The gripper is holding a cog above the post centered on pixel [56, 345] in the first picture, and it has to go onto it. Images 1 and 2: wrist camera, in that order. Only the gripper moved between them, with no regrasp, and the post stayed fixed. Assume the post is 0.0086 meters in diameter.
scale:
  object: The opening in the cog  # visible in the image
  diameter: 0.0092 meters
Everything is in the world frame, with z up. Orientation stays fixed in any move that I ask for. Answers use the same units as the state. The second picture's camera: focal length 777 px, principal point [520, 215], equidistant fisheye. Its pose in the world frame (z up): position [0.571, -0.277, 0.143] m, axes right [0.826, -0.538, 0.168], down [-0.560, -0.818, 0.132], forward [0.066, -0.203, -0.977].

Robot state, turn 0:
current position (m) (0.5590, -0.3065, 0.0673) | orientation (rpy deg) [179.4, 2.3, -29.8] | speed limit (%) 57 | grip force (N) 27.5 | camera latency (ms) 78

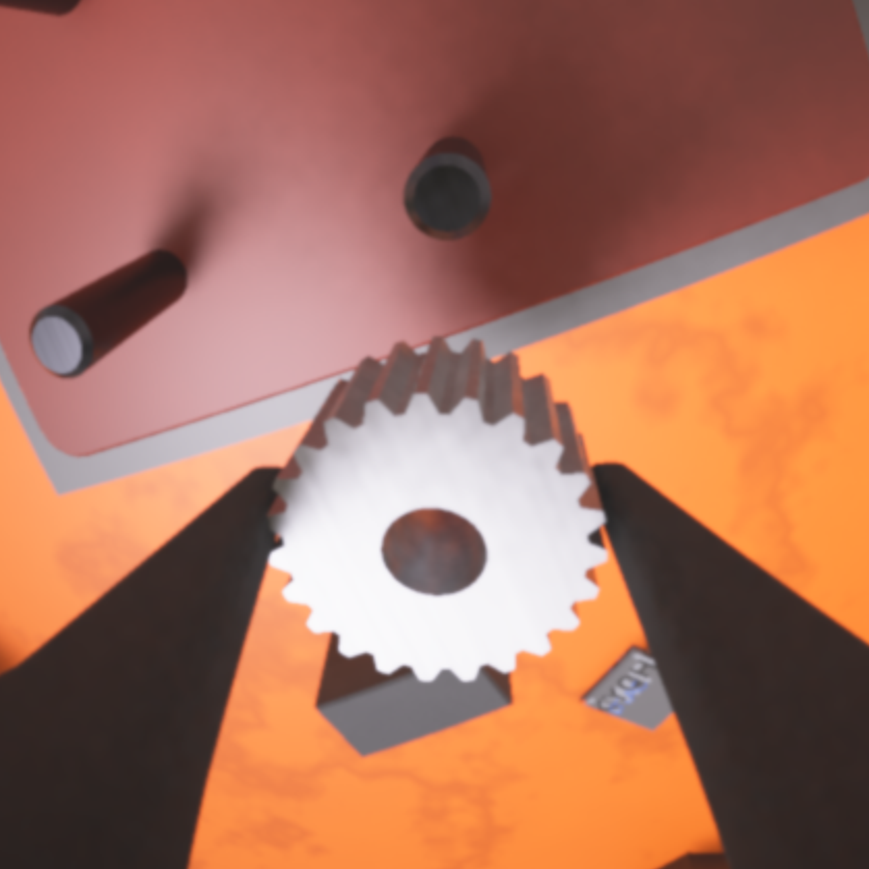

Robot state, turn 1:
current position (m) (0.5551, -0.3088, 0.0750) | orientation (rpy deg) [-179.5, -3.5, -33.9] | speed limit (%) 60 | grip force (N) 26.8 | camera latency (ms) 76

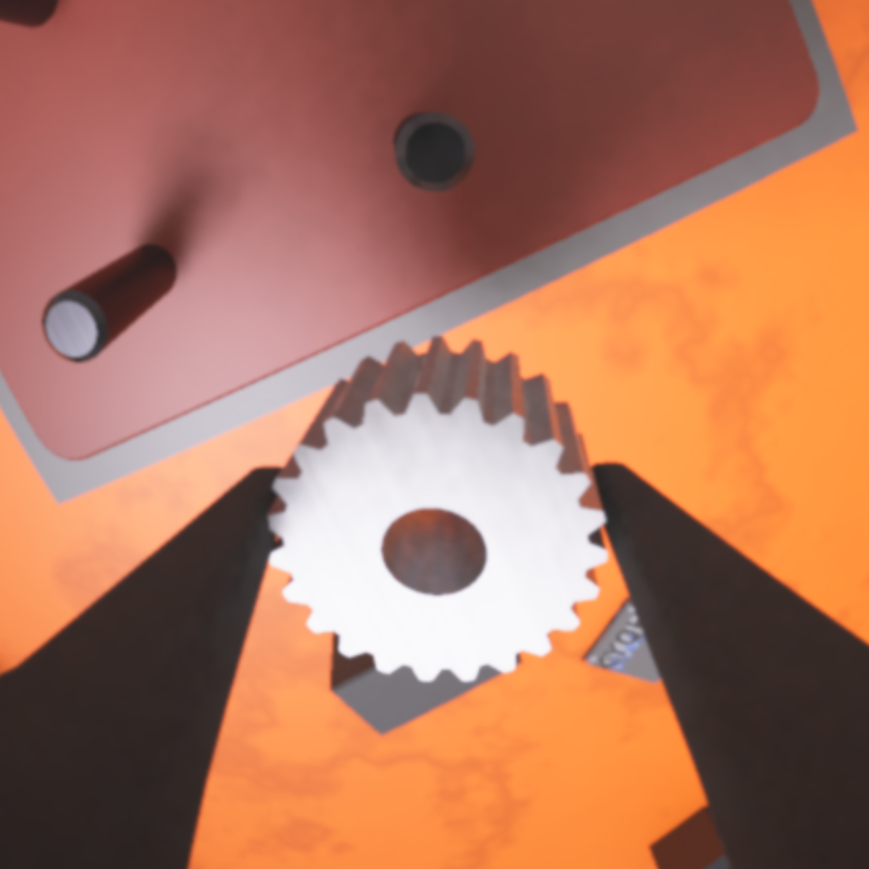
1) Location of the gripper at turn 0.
(0.5590, -0.3065, 0.0673)
